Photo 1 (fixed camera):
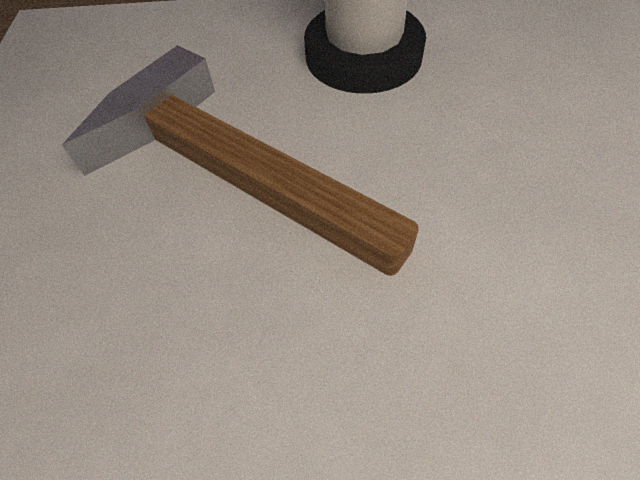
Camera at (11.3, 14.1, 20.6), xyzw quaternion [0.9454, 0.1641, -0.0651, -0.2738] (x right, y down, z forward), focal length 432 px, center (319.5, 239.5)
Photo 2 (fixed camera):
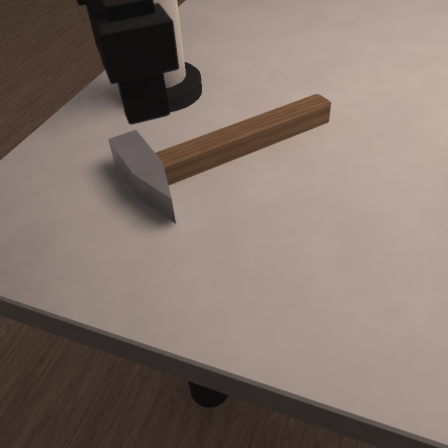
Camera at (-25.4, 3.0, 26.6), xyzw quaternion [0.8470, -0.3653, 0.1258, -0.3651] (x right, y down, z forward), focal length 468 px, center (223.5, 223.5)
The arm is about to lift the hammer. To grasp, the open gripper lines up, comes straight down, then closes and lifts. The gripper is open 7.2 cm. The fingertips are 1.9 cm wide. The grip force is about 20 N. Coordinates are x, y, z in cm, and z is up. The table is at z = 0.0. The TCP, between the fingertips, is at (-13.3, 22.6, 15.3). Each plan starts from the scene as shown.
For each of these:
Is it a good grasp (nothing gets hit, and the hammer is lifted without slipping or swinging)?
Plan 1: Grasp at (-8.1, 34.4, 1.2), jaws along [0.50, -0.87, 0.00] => No
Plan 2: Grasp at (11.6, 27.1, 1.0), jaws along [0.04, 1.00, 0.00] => No
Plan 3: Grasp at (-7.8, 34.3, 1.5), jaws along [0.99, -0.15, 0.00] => Yes
